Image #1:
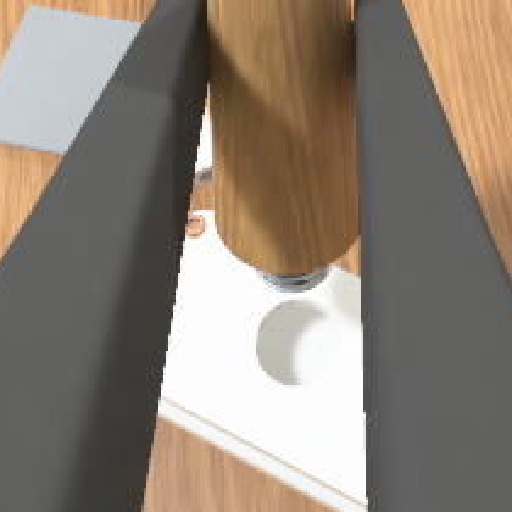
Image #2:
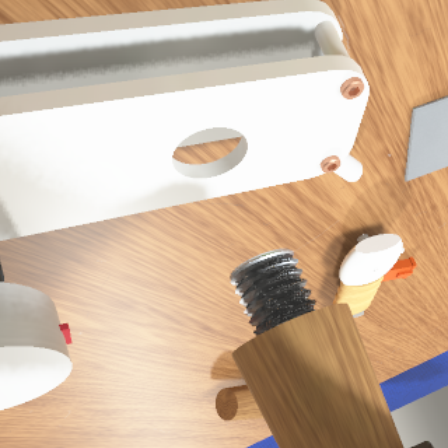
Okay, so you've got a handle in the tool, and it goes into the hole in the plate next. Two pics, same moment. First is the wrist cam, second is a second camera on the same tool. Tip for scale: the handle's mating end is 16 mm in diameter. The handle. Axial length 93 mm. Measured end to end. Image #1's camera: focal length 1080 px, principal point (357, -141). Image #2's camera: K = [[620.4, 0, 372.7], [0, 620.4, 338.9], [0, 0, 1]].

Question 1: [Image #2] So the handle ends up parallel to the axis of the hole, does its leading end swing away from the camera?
yes

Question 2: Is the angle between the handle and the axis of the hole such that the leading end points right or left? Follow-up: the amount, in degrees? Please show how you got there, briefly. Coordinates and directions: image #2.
Leading end at (260, 263)
30 mm back along its center line: (315, 384)
If it were straight, that would be at (308, 383)
The difference has a component of 6.4 px right
At about 4.64 px/mm, that's 6.4 / 4.64 = 1.4 mm
Its rear end leans asin(1.4 / 30) = 3° that way, so its leading end points left
Final answer: left, 3 degrees

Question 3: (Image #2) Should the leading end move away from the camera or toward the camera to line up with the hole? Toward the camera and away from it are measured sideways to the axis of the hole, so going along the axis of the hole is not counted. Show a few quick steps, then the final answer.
Image #2: leading end at (260, 263), hole at (210, 154)
Image #1: leading end at (293, 258), hole at (297, 341)
Let g be the gap along the axis, d the offset away from image #2's camera, and s the offset to the right in image #2
s ≈ 1.5 mm
In image #2 it looks 25.3 mm out along the axis: 0.81 g + 0.59 d = 25.3
In image #1 it looks 14.6 mm out along the axis: 0.31 g + 0.9 d + 0.3 s = 14.6
Solving: g = 26.4 mm, d = 6.6 mm
Final answer: toward
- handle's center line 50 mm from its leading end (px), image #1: (283, 80)
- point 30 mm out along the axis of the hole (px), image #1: (292, 286)
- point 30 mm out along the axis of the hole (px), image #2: (255, 267)
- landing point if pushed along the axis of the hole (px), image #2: (223, 168)
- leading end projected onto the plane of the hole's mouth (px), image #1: (297, 307)

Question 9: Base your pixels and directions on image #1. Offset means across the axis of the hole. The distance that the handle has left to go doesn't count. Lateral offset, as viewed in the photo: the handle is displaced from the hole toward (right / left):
Right

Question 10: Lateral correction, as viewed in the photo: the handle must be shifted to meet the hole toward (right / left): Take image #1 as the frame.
Left
